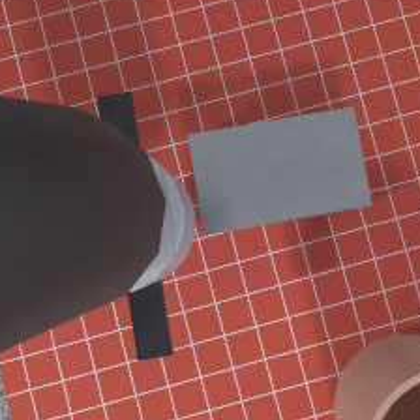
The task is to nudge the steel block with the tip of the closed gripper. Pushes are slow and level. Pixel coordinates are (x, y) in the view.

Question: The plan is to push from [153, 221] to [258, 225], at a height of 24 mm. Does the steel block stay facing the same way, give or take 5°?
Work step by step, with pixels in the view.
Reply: In the view, it goes mostly right.
The center of mass is at [278, 172].
The push's line passes below the center of mass.
Pushing right, below the center of mass, turns it counterclockwise.
Answer: No.
